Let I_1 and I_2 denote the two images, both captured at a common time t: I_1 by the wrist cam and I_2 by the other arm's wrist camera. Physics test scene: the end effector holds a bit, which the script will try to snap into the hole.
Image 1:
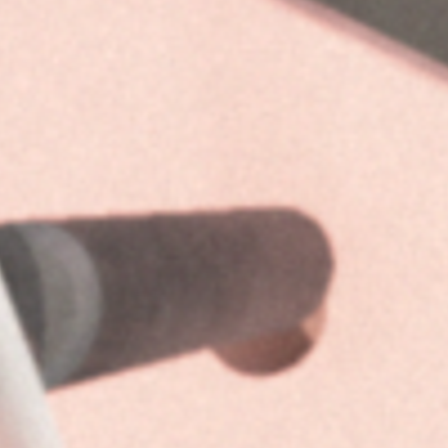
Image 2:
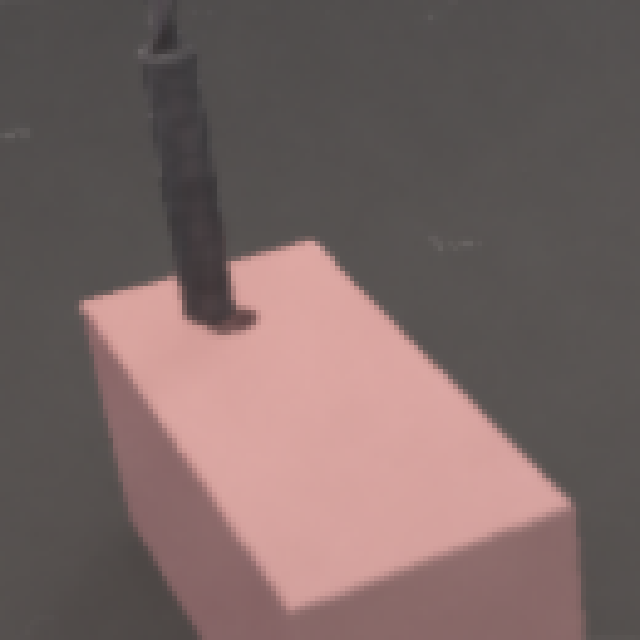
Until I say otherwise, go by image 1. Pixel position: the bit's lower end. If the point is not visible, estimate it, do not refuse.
[277, 267]
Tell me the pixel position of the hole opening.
[264, 311]
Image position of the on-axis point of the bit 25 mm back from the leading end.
[73, 300]
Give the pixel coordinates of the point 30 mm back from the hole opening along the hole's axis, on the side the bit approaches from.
[6, 353]
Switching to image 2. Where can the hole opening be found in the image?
[231, 320]
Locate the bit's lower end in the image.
[210, 315]
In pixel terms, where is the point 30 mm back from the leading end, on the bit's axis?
[167, 54]
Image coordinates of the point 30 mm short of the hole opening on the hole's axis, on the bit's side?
[184, 63]
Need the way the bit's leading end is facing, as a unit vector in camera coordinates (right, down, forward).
[-0.01, 0.87, 0.50]
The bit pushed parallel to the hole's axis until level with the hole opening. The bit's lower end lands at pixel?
[212, 326]
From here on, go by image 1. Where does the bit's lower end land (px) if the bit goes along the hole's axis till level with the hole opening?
[285, 266]
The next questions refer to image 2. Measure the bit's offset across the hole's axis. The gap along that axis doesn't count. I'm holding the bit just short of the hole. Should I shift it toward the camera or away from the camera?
I should shift it away from the camera.
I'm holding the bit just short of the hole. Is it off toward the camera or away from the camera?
It's off toward the camera.
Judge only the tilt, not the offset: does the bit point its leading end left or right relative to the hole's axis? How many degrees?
Left, 1°
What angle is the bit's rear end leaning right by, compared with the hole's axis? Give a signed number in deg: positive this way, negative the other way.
1
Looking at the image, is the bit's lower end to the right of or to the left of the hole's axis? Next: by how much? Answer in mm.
Left, 2 mm
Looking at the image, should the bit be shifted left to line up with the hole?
No
